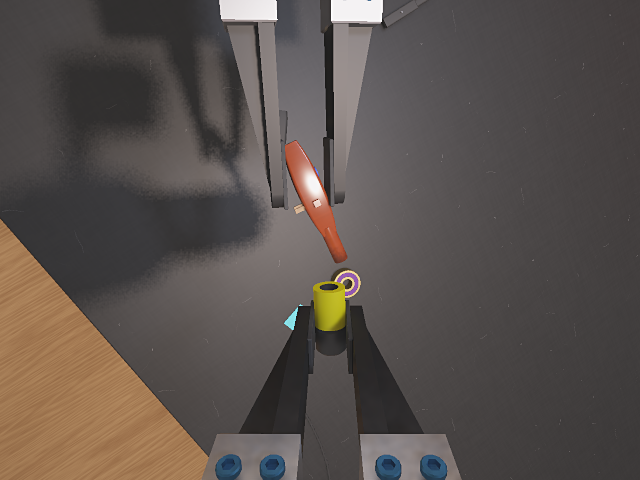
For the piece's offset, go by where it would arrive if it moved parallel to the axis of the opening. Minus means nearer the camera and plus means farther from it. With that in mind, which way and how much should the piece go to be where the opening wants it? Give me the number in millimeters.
-27 mm

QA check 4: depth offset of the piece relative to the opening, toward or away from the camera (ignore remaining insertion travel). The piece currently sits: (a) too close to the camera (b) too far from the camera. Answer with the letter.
b

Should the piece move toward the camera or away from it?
toward

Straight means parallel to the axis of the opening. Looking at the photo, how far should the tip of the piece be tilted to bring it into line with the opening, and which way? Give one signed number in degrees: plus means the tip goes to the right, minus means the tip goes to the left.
-21.0°

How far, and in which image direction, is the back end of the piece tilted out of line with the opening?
21.0° to the left

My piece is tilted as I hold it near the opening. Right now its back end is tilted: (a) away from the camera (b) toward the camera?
b

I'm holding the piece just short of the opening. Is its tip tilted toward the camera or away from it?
Away from the camera.

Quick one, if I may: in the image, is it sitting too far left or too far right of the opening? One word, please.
right
